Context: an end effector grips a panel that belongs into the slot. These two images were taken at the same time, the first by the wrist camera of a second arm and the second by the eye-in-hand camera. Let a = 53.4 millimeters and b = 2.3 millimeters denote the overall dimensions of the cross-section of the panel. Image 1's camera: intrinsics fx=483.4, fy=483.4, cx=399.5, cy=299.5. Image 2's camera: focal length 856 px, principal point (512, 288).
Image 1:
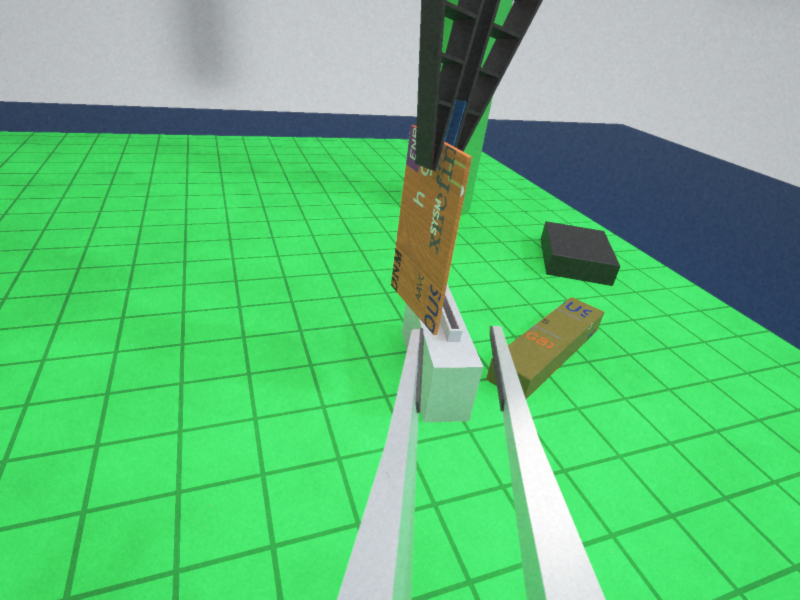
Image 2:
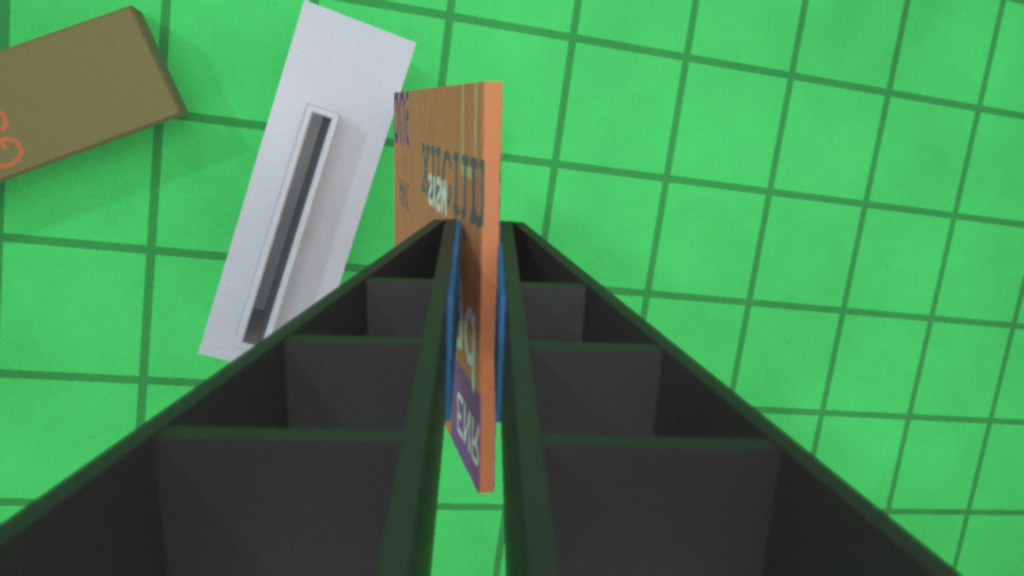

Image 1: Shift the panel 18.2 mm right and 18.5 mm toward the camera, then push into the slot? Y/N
No. That move goes the wrong way. Turn the panel 18° clockwise, as seen from its tail end. Move the panel 18.2 mm right and 18.5 mm away from the camera. Then push it straight in.
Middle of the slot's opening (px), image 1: (444, 301)
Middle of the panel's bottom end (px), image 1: (412, 308)
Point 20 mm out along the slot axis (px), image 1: (450, 272)
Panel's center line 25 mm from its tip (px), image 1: (418, 270)
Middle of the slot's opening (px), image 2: (286, 232)
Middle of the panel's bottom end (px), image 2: (399, 210)
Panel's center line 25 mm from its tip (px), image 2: (414, 224)
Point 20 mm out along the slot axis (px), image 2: (287, 245)
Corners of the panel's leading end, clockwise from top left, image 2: (393, 92), (403, 93), (404, 322), (395, 322)
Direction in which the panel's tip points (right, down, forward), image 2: [-0.25, -0.20, 0.95]
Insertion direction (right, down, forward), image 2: [-0.26, -0.20, 0.94]
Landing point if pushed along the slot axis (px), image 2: (397, 209)
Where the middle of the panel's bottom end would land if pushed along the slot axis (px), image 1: (411, 313)
